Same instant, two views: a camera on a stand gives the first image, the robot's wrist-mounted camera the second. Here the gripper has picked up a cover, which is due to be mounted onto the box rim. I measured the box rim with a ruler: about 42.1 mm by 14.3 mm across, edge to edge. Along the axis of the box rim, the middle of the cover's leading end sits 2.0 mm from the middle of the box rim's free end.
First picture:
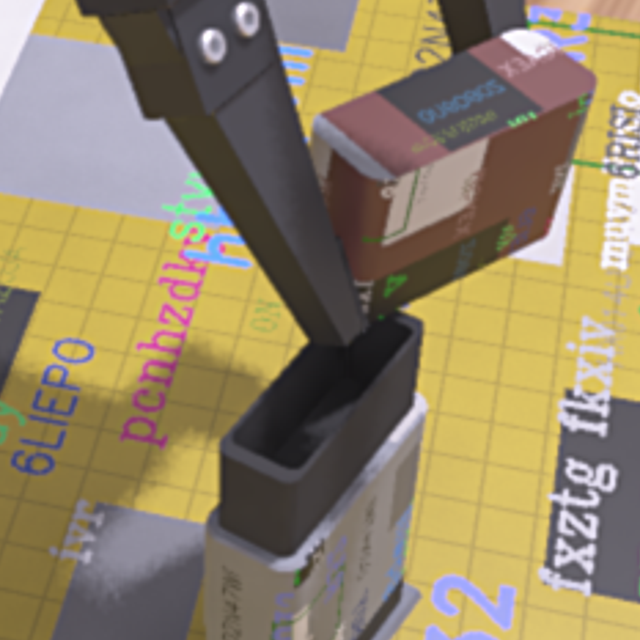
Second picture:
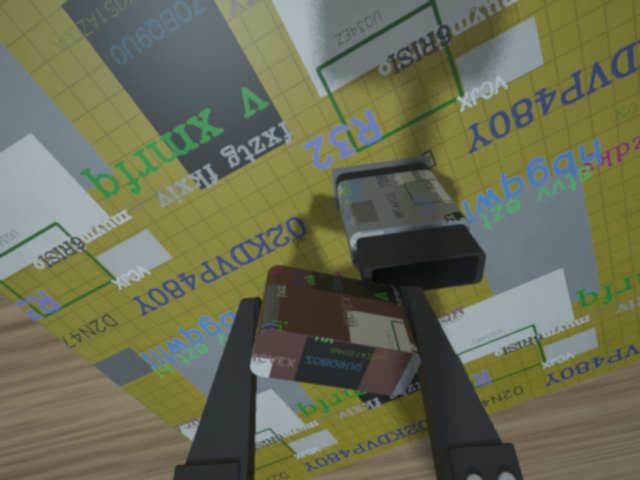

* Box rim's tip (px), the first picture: (324, 383)
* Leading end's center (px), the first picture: (419, 251)
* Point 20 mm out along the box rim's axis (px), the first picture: (330, 289)
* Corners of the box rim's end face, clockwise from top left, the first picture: (351, 290), (429, 322), (293, 486), (212, 448)
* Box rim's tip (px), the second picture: (424, 276)
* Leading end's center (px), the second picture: (330, 295)
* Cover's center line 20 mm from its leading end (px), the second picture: (333, 337)
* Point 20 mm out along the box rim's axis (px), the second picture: (443, 318)
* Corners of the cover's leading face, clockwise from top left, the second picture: (269, 262), (401, 287), (384, 325), (260, 304)
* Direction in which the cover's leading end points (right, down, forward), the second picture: [-0.02, -0.50, 0.87]
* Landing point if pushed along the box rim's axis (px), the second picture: (330, 292)
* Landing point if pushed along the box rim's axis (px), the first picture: (418, 259)
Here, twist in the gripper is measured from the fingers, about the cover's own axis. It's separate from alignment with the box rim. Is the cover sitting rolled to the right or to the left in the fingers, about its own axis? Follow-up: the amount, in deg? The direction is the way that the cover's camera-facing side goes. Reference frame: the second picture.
18° right
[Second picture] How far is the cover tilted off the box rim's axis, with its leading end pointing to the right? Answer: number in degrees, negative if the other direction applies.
1
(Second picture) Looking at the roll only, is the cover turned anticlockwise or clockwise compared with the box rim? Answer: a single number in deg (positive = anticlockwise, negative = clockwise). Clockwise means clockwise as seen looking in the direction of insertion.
-21
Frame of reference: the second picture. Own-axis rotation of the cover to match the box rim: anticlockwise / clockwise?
Anticlockwise
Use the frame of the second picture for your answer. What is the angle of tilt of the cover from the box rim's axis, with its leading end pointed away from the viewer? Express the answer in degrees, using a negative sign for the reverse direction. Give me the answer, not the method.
5
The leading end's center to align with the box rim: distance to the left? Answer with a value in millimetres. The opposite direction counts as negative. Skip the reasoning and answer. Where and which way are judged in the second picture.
-33.1
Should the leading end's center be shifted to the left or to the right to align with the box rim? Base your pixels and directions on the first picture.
Left
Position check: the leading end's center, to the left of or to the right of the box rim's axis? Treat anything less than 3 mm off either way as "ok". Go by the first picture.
Right
